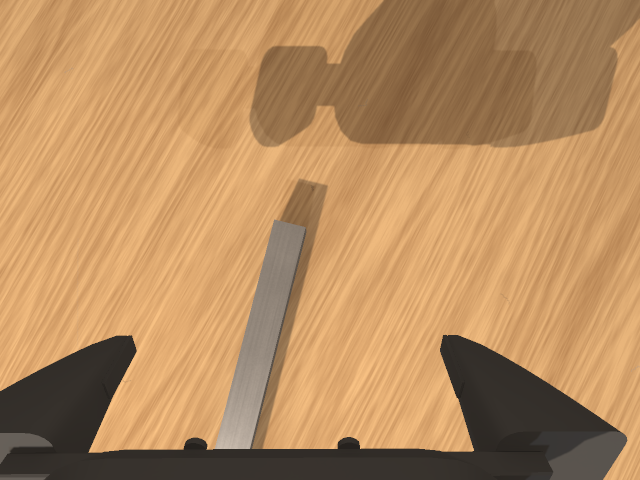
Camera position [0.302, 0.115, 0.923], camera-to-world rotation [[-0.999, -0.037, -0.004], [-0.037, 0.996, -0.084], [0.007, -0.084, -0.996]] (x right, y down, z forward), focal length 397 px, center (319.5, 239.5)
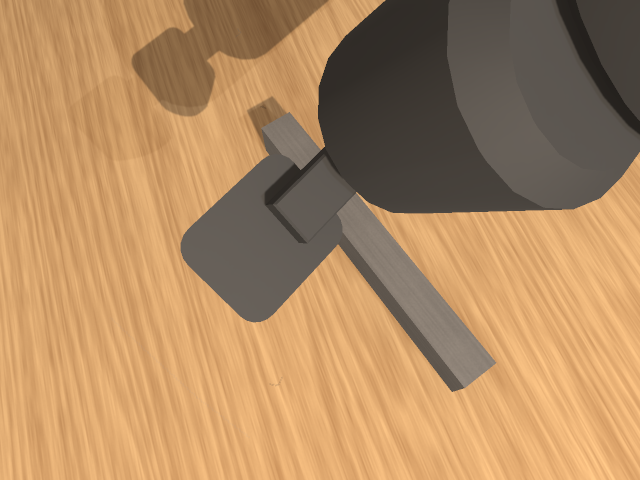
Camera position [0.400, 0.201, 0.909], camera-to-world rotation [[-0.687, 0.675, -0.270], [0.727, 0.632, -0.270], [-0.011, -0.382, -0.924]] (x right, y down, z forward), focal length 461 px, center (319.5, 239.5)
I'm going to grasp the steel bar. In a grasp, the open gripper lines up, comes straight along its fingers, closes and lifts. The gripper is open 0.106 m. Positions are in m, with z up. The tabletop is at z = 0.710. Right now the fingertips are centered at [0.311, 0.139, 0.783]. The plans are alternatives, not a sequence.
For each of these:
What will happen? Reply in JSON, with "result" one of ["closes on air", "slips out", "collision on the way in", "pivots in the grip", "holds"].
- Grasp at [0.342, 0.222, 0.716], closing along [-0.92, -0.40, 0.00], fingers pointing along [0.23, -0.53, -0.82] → {"result": "pivots in the grip"}
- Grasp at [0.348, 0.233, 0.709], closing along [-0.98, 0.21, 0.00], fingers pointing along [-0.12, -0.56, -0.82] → {"result": "collision on the way in"}
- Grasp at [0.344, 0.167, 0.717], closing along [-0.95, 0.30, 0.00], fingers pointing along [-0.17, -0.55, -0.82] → {"result": "holds"}
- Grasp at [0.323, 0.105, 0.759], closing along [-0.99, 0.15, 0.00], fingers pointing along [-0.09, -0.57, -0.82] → {"result": "closes on air"}
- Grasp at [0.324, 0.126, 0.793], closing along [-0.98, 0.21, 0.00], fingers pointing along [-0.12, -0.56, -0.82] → {"result": "closes on air"}
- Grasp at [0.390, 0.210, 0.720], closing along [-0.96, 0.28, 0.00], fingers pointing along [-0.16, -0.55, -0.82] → {"result": "collision on the way in"}
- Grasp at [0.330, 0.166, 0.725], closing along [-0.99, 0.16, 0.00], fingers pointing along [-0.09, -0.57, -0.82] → {"result": "holds"}
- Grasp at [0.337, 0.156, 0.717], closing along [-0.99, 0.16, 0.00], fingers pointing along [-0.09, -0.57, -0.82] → {"result": "holds"}
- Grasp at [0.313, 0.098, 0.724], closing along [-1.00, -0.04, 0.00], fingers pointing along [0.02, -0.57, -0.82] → {"result": "pivots in the grip"}
